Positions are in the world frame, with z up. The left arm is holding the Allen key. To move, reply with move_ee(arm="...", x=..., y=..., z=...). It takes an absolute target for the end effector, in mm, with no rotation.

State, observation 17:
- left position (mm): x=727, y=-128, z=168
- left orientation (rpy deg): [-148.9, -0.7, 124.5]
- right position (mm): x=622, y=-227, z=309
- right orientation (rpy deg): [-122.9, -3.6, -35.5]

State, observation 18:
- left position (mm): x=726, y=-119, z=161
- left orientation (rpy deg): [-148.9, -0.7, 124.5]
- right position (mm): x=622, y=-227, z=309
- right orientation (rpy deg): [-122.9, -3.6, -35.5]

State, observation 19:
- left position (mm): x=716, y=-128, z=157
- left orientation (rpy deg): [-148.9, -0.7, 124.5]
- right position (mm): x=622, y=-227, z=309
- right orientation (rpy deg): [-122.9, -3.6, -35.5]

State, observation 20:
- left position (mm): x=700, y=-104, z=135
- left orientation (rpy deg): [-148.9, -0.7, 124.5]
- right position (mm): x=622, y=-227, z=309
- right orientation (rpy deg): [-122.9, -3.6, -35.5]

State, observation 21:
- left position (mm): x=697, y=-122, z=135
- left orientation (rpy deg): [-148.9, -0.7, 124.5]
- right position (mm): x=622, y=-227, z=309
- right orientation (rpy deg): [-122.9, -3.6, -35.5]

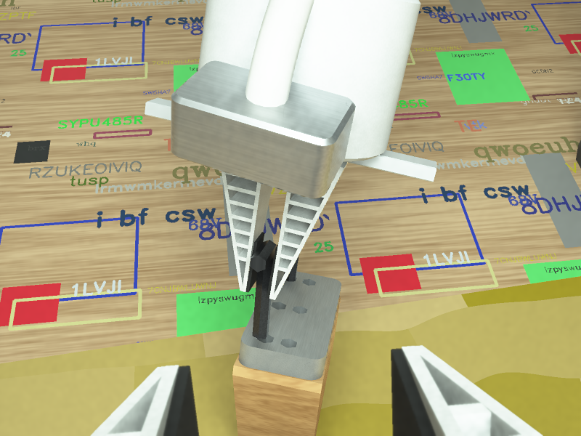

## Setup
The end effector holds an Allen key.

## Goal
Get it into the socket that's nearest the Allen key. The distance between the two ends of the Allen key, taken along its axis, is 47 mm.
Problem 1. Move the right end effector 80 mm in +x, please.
move_ee(arm="right", x=702, y=-227, z=309)

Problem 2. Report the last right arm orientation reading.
[-122.9, -3.6, -35.5]

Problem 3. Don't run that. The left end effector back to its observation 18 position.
move_ee(arm="left", x=726, y=-119, z=161)
